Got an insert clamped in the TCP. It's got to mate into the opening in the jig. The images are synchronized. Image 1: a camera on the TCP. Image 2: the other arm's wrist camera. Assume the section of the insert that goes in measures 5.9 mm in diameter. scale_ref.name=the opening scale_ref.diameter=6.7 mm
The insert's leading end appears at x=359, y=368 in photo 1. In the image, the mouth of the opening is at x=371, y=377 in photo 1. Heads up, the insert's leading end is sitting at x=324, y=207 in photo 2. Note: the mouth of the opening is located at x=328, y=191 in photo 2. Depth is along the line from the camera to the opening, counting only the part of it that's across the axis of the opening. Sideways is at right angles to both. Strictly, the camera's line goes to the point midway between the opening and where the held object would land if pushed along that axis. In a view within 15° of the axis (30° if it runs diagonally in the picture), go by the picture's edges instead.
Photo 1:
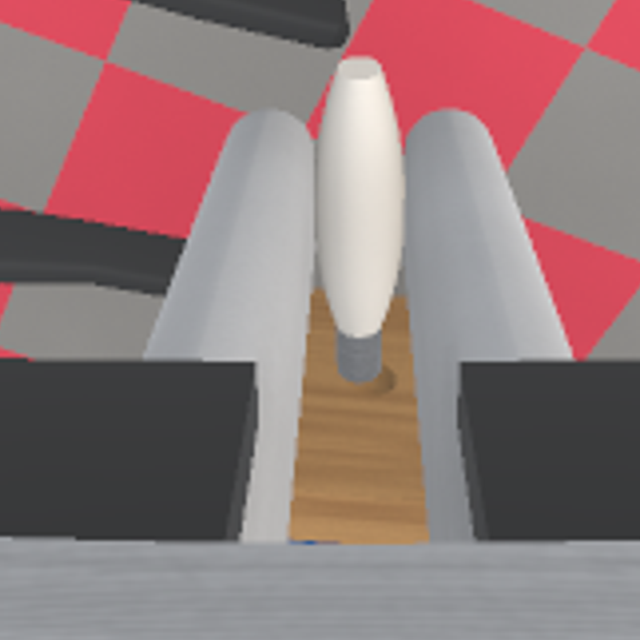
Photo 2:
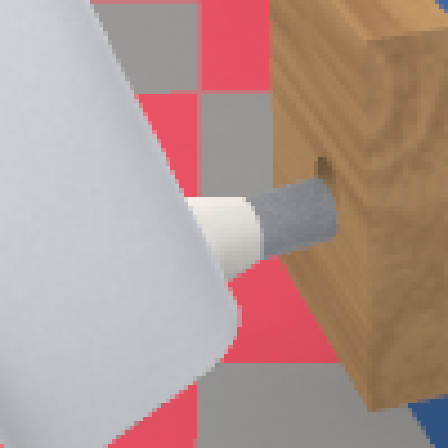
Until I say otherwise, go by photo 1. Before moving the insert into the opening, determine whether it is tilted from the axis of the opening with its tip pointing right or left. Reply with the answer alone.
right
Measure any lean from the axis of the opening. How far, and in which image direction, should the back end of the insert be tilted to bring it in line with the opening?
7° to the right
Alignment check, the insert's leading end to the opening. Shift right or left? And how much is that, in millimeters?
right, 1.8 mm
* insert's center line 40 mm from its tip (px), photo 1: x=359, y=118
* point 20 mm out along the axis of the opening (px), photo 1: x=391, y=263
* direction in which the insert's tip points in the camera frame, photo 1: [0.00, 0.79, 0.61]
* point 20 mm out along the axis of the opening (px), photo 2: x=136, y=228
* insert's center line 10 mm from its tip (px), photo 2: x=234, y=233
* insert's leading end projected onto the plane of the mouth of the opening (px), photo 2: x=334, y=205
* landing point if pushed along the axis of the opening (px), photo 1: x=358, y=374
